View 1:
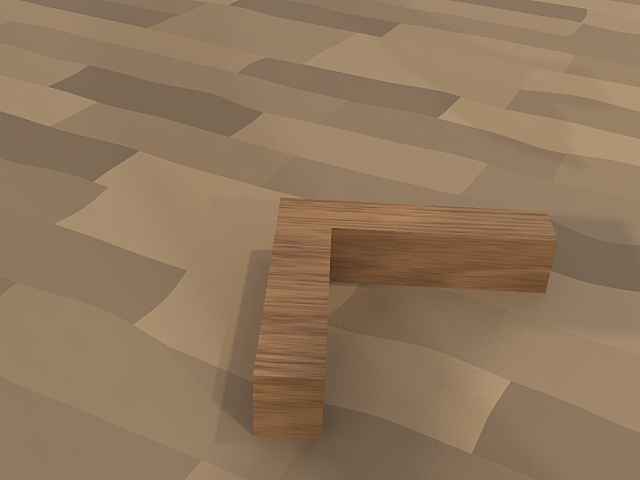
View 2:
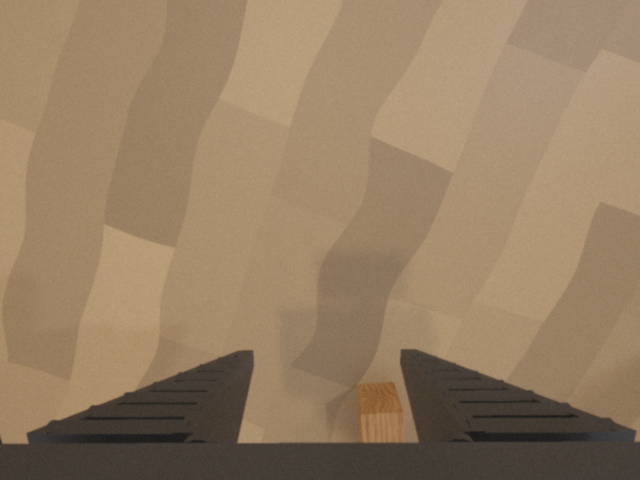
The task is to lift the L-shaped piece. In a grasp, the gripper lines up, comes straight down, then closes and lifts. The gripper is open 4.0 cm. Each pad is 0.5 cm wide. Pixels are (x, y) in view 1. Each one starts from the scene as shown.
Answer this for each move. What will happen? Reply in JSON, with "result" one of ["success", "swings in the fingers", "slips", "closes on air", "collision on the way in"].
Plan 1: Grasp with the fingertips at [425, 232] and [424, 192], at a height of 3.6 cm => {"result": "closes on air"}
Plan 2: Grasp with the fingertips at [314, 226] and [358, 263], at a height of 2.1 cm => {"result": "collision on the way in"}
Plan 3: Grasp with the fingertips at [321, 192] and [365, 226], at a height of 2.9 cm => {"result": "collision on the way in"}
